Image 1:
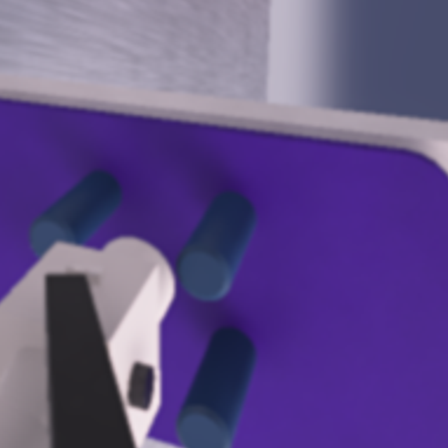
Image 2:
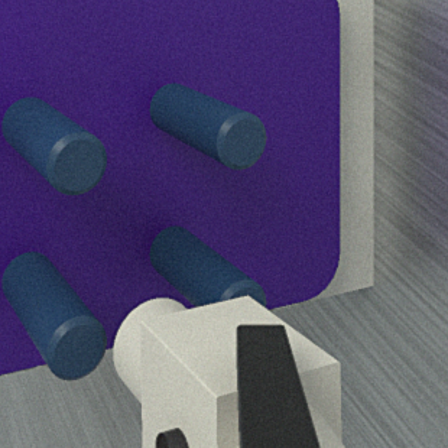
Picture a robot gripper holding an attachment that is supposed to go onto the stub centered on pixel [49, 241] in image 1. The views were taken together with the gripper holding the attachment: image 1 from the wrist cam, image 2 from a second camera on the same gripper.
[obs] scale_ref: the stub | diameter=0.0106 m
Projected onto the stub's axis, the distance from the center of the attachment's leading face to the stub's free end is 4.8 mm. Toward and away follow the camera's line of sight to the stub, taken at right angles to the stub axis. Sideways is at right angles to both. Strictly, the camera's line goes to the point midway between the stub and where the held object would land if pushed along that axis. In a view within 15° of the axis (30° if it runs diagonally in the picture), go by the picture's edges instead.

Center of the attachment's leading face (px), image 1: (135, 276)
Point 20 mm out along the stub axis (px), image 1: (5, 284)
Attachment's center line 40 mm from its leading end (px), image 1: (50, 407)
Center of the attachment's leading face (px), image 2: (154, 343)
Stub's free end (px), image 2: (244, 311)
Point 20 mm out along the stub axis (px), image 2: (305, 362)
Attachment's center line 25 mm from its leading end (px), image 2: (225, 416)
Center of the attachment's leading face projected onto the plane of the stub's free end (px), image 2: (143, 330)
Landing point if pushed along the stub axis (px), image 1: (142, 265)
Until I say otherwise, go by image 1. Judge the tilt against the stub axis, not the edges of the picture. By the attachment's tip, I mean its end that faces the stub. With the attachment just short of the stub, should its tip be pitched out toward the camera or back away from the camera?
Back away from the camera
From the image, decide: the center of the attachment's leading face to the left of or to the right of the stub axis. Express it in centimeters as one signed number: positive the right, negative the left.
+1.63
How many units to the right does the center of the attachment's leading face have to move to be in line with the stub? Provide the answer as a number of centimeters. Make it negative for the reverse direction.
-1.63
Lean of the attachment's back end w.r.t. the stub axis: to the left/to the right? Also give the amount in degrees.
Right, 1°
